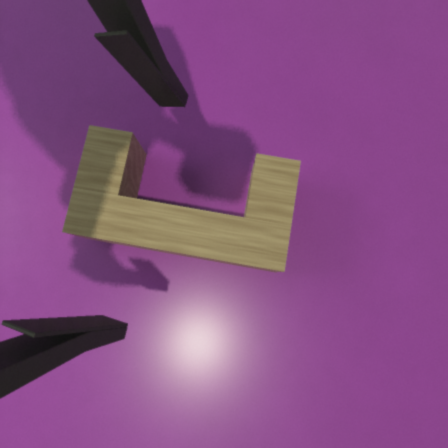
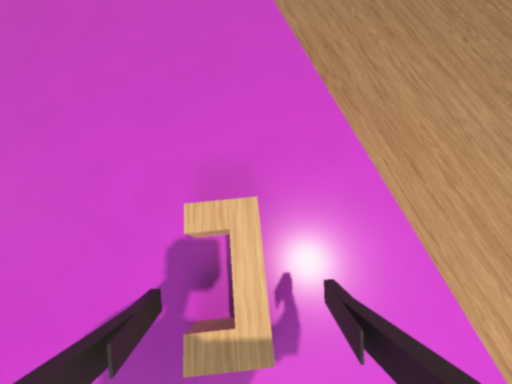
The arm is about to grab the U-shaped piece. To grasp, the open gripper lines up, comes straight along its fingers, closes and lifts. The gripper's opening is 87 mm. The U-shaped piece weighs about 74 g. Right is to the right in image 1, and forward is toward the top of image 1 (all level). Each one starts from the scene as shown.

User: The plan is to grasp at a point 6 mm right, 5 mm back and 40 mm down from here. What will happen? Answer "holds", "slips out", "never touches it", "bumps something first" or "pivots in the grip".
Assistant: holds

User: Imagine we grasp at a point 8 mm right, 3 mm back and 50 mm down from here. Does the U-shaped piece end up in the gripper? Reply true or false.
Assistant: true

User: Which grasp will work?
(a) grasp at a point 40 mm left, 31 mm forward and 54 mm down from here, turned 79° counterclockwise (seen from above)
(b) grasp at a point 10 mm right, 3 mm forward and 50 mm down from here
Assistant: (b)

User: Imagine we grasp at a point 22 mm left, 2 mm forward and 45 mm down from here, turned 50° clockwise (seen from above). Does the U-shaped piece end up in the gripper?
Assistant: Yes.

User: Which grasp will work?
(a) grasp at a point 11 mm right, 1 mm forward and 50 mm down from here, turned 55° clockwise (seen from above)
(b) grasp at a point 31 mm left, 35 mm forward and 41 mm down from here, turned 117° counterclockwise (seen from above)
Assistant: (b)

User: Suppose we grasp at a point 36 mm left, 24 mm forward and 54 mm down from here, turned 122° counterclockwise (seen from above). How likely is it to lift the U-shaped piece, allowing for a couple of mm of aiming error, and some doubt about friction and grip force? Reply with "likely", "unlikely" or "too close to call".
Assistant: likely

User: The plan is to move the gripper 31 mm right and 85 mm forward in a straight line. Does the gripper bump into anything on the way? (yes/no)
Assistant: no
